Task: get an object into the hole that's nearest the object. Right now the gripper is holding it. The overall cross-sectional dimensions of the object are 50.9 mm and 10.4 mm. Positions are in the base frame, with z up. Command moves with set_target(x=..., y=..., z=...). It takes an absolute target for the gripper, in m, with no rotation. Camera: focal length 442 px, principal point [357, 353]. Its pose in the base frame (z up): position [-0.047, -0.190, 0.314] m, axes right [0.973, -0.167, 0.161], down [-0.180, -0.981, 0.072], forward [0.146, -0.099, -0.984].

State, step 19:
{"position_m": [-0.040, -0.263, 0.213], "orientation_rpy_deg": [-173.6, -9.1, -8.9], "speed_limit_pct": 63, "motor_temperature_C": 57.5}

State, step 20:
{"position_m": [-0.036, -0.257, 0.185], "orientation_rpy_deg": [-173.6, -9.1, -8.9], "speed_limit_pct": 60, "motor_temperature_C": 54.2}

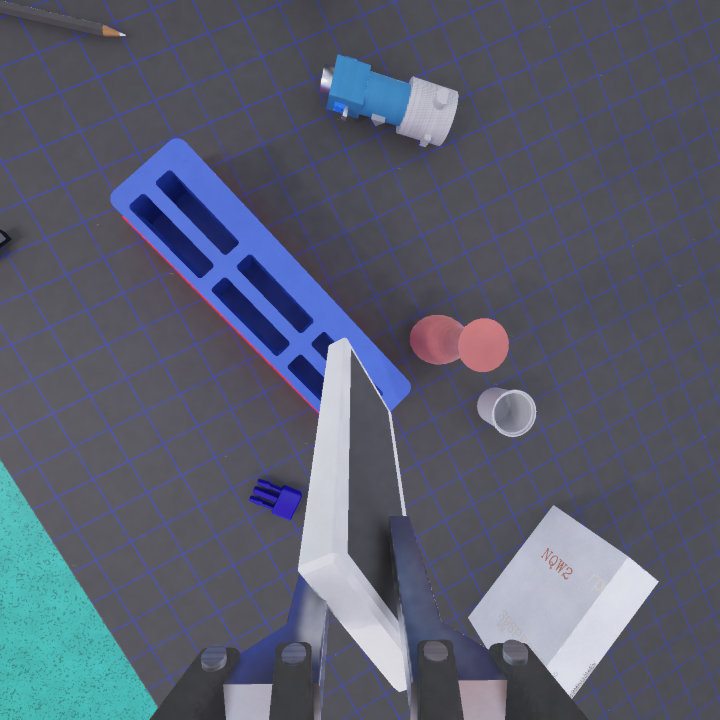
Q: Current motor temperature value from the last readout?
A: 54.2 C
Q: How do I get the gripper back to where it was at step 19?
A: set_target(x=-0.040, y=-0.263, z=0.213)
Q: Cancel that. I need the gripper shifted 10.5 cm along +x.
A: set_target(x=0.069, y=-0.257, z=0.185)
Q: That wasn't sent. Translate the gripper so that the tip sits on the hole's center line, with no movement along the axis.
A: set_target(x=-0.038, y=-0.254, z=0.185)
